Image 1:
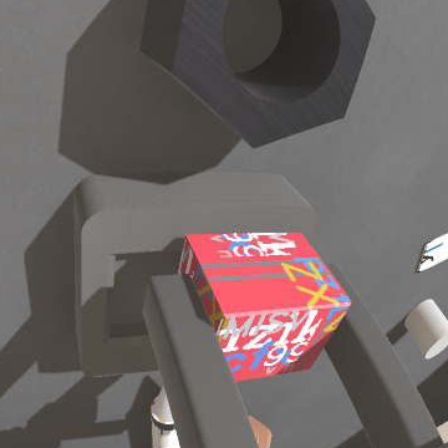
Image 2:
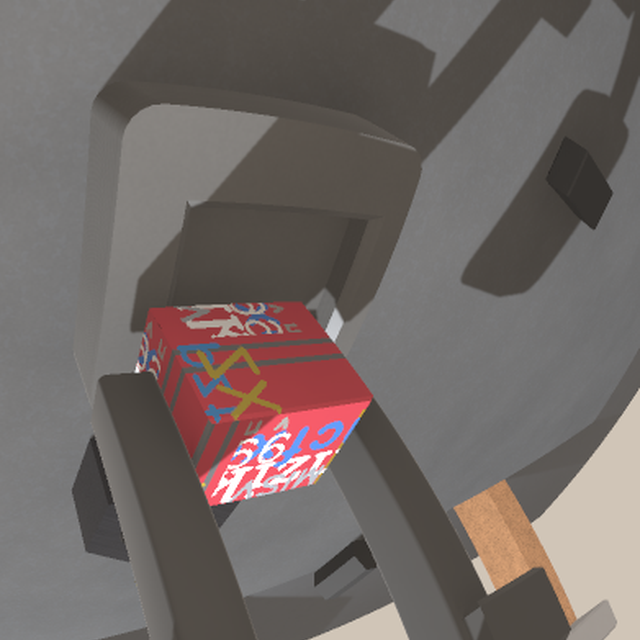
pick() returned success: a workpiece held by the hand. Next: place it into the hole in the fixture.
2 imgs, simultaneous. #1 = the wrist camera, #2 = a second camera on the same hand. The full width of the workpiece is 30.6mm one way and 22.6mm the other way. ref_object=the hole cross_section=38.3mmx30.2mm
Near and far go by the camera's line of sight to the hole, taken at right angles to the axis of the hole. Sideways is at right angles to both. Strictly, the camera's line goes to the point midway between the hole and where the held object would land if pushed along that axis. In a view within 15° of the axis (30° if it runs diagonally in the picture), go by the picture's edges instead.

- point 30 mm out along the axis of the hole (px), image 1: (223, 400)
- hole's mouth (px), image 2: (273, 293)
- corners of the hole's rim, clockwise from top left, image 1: (117, 260), (265, 251), (234, 330), (110, 344)
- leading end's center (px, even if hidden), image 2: (213, 352)
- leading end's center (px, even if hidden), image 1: (235, 269)
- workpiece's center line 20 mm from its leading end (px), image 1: (267, 331)
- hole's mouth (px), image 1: (185, 300)
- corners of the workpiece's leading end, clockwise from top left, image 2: (150, 308), (296, 302), (260, 387), (129, 402)
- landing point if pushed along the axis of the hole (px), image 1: (232, 264)
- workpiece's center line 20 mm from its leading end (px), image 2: (262, 437)

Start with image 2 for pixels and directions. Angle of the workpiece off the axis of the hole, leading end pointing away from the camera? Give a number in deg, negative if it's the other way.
-2

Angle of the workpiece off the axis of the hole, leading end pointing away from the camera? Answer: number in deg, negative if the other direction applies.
-2

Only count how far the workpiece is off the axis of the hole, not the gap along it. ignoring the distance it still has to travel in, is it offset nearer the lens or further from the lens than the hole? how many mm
further from the lens, 1.0 mm

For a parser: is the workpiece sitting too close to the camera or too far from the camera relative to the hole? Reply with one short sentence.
It is too far from the camera.
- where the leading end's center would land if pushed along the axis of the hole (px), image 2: (209, 345)

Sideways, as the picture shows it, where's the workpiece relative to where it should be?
Too far left

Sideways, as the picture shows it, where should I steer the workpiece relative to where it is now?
Further right
